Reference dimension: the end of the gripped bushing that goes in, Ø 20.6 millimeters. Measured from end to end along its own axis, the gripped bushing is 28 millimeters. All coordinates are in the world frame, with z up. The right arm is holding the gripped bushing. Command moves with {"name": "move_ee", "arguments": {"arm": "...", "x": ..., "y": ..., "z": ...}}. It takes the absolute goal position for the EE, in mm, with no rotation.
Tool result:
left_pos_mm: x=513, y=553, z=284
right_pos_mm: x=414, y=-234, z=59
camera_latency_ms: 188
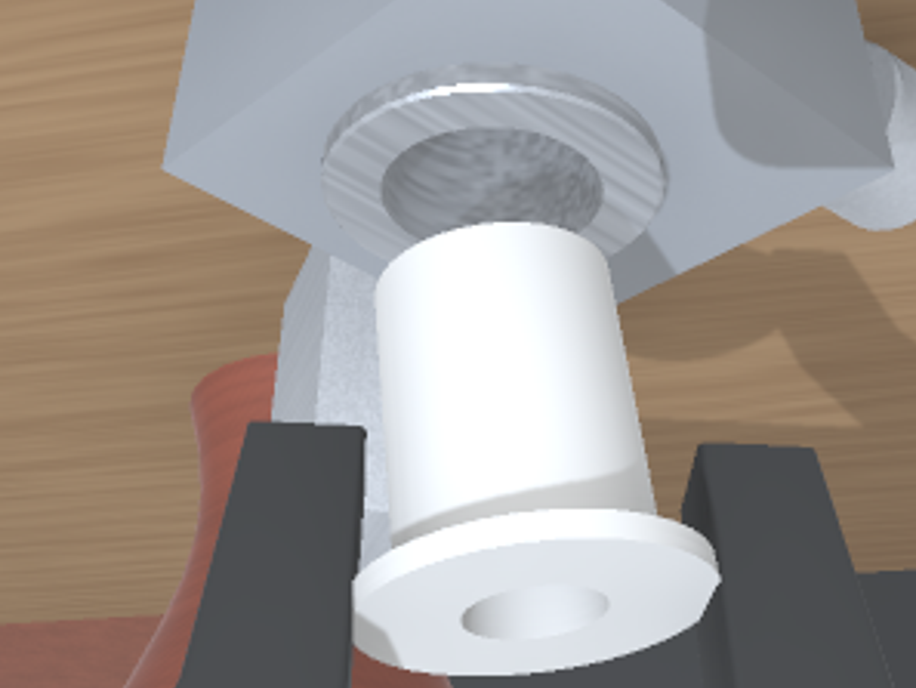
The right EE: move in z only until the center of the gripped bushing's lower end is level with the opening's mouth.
{"name": "move_ee", "arguments": {"arm": "right", "x": 414, "y": -234, "z": 47}}
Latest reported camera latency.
188 ms
